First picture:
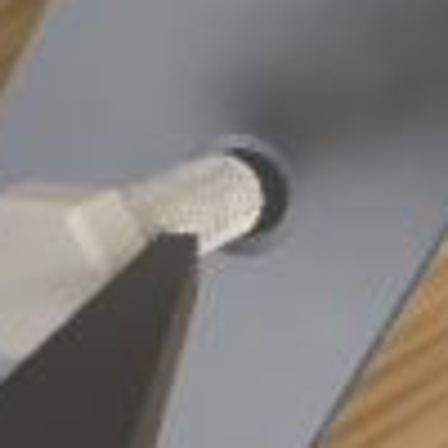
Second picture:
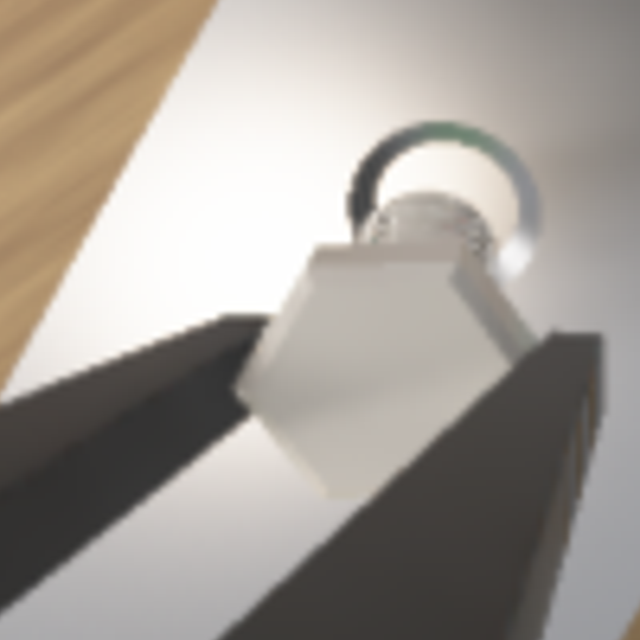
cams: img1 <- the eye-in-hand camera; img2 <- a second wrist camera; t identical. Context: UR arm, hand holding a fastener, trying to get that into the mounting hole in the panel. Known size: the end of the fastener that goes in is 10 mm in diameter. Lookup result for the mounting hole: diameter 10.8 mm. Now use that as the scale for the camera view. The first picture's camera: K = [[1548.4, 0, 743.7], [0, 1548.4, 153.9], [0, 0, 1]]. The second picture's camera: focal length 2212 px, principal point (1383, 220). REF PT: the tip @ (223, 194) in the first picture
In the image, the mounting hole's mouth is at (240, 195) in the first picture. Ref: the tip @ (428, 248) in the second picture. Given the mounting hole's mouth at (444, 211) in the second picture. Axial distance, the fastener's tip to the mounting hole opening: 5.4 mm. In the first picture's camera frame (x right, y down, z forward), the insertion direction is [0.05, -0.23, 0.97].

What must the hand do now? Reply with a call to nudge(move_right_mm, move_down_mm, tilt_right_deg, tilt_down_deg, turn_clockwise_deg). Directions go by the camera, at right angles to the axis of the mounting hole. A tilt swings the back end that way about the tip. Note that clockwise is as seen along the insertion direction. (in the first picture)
nudge(-0.2, 1.6, 8, 1, 0)
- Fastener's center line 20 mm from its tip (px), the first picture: (120, 243)
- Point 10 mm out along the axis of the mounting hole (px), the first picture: (206, 219)
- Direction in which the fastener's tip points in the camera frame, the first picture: [0.19, -0.22, 0.96]
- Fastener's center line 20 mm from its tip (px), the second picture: (406, 321)
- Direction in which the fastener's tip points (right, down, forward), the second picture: [-0.32, -0.24, 0.92]
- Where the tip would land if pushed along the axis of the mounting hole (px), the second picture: (443, 230)
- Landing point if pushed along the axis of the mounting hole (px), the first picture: (240, 182)
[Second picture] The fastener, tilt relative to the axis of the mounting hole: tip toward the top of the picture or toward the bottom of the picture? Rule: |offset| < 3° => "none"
none
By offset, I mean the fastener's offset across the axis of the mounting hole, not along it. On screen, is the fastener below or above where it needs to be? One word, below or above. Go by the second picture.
below
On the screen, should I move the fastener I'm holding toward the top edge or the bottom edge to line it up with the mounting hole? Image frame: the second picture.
top
